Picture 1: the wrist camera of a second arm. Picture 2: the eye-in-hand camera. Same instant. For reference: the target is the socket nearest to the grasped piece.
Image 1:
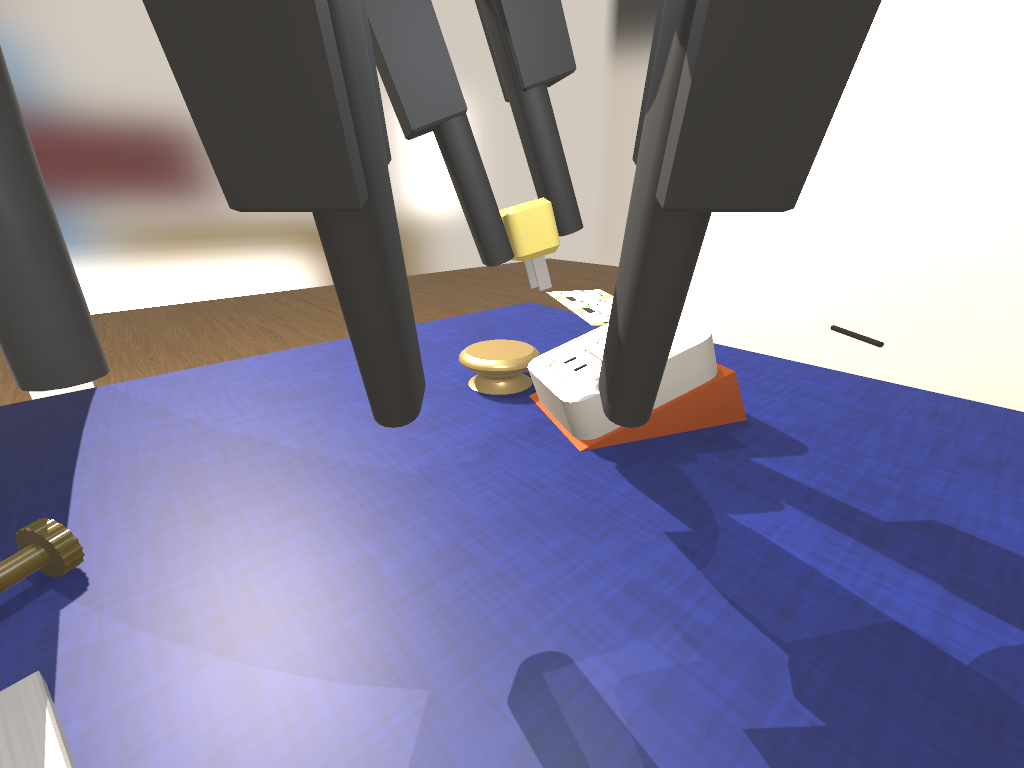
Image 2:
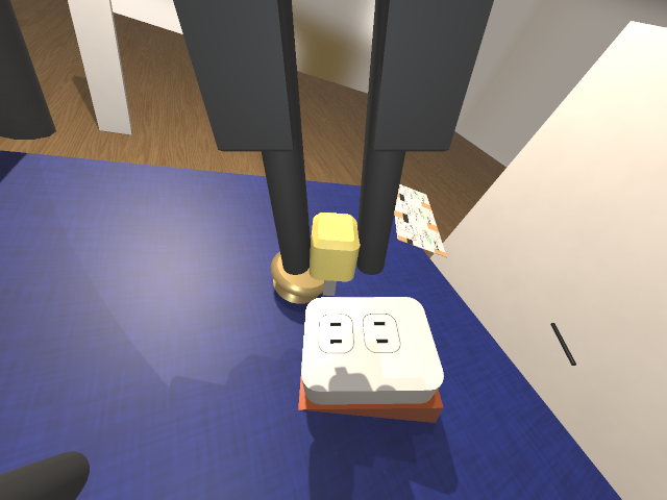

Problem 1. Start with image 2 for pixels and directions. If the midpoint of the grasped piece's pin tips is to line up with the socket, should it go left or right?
Right
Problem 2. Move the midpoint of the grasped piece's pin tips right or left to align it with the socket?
Right
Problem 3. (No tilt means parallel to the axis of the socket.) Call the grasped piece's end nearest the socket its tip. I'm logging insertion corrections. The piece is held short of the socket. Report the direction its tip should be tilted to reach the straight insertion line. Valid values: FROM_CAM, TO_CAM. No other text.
FROM_CAM
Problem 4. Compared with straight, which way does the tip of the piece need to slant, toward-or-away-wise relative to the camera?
Away from the camera
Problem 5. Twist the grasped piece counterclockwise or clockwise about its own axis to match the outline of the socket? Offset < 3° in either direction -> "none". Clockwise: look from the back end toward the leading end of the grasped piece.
none
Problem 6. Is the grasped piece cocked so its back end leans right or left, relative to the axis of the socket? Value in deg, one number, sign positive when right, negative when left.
5
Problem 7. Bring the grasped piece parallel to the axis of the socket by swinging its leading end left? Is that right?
No
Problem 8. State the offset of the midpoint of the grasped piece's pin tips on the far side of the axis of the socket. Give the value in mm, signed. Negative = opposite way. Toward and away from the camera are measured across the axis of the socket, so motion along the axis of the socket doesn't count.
2
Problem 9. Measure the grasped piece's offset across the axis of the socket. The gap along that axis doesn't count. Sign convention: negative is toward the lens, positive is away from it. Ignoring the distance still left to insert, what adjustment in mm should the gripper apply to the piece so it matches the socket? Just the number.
-2
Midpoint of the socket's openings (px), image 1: [575, 363]
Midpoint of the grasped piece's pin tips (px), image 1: [541, 288]
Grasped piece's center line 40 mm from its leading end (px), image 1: [520, 204]
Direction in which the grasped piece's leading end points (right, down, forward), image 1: [0.27, 0.90, 0.35]
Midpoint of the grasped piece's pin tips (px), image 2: [328, 286]
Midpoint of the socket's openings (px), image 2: [335, 332]
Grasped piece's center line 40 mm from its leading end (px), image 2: [335, 226]
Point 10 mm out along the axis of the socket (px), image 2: [336, 324]
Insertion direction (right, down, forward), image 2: [0.00, 0.73, 0.68]
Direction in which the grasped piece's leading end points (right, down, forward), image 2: [-0.09, 0.79, 0.61]
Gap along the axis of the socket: 45 mm
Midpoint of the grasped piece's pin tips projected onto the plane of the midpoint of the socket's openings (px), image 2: [329, 329]
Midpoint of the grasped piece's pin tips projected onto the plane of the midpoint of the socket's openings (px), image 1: [566, 365]
